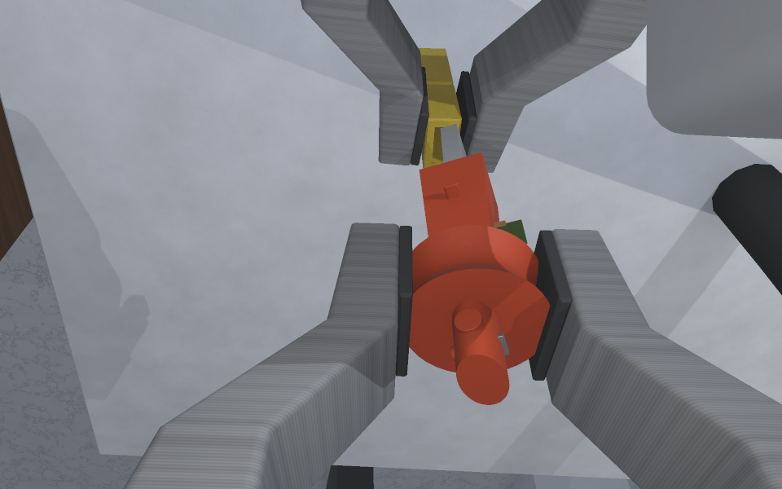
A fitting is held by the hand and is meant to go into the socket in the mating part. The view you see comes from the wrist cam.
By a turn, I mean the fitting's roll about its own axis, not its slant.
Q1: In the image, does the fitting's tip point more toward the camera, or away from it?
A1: away
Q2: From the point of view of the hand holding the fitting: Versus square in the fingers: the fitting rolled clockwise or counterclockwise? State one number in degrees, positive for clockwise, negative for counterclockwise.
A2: -21
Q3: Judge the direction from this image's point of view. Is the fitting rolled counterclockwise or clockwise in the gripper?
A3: counterclockwise
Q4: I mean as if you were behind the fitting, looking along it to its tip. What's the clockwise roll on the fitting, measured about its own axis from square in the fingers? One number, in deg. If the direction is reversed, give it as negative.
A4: -21
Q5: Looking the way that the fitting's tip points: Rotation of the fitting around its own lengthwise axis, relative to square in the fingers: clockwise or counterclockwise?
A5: counterclockwise
